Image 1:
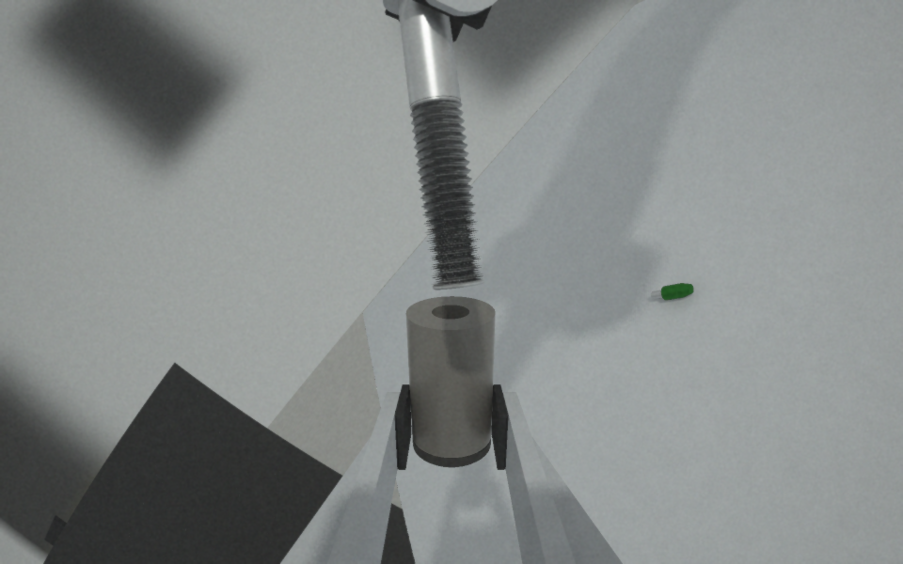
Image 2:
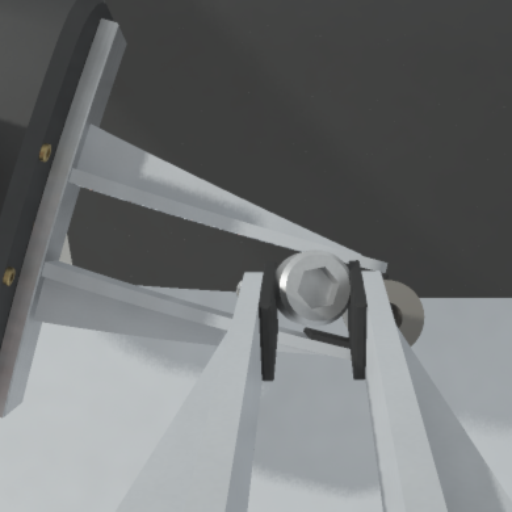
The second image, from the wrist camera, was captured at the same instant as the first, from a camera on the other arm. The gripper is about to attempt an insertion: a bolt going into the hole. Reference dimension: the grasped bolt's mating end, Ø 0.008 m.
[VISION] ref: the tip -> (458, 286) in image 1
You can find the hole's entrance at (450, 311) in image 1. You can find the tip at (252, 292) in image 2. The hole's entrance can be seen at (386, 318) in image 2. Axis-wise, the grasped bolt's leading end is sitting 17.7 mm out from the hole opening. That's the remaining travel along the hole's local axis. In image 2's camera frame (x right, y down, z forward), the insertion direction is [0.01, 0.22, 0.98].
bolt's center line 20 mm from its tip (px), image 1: (441, 151)
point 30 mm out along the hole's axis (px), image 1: (449, 176)
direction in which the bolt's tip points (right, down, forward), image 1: [0.13, 0.99, 0.06]
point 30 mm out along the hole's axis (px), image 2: (401, 327)
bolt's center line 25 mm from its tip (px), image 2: (278, 290)
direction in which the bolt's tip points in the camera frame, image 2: [-0.27, 0.25, 0.93]
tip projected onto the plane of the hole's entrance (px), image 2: (258, 289)
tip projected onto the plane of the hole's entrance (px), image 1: (458, 390)
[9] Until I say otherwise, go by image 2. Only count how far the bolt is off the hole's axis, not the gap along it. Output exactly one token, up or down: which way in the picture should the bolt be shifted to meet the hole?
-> down
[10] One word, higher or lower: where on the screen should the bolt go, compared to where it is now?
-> lower
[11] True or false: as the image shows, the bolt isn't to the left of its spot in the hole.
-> False
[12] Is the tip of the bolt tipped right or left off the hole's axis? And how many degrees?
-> 16° left
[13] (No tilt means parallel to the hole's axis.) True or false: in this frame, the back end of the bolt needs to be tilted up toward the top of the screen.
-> False
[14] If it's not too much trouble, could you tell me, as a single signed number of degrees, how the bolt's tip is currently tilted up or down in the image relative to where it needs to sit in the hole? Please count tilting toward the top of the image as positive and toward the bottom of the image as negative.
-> -3°
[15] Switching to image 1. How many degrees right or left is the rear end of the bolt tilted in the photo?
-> 7° left.
